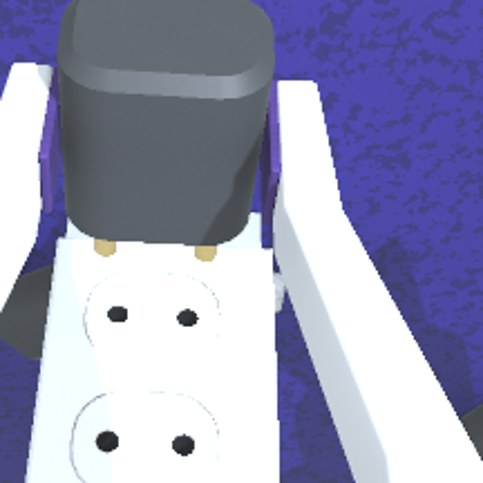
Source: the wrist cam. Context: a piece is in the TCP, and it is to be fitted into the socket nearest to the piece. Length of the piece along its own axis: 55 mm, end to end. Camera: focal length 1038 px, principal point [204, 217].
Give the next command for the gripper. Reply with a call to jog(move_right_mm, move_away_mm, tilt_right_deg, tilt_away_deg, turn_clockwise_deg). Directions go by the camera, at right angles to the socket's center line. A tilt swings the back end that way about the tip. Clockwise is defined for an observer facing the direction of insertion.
jog(0.3, 0.0, 0, 0, 0)
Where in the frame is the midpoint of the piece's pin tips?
[155, 252]
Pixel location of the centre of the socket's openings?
[145, 443]
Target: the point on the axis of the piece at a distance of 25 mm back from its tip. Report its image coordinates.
[160, 164]
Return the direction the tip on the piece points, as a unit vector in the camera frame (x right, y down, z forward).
[-0.07, 0.63, 0.77]
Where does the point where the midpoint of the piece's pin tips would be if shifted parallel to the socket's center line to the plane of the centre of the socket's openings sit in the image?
[144, 443]
